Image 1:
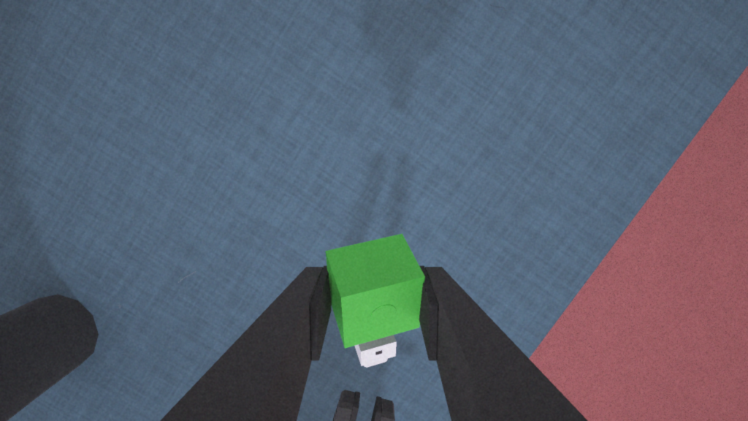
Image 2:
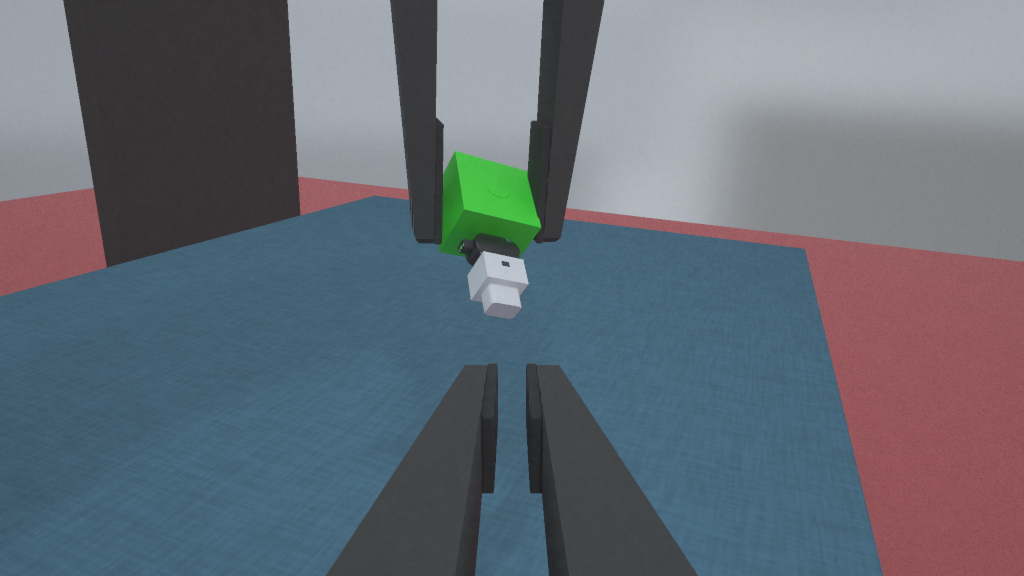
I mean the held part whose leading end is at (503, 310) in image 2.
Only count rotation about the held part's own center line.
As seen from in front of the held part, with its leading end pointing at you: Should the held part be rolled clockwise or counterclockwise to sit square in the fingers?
counterclockwise
